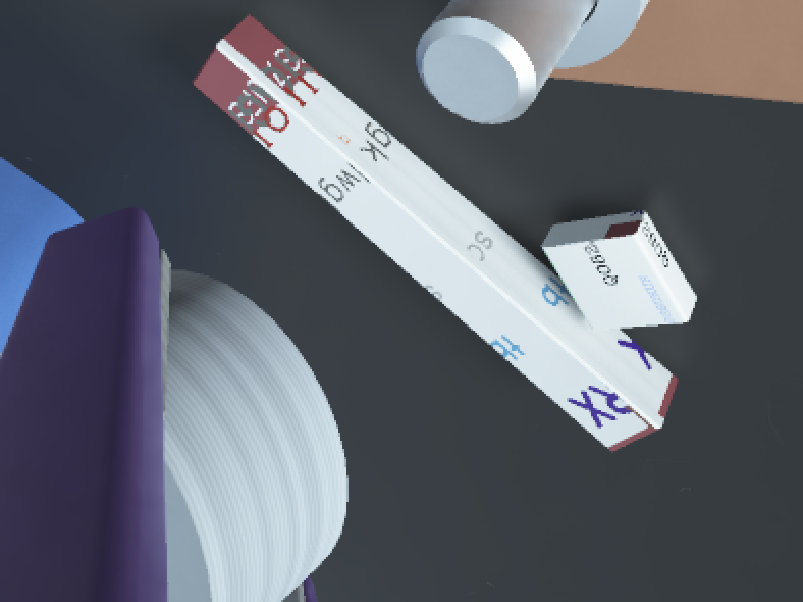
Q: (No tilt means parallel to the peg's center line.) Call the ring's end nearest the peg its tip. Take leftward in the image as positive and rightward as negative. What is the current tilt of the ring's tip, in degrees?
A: -14°
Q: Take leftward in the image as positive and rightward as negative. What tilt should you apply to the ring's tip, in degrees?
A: 14°
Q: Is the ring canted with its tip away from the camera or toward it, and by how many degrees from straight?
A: Tip away from the camera, 11°
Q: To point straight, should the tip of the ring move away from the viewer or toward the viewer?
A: toward
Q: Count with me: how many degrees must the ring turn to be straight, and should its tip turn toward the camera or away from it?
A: 11 degrees, toward the camera.
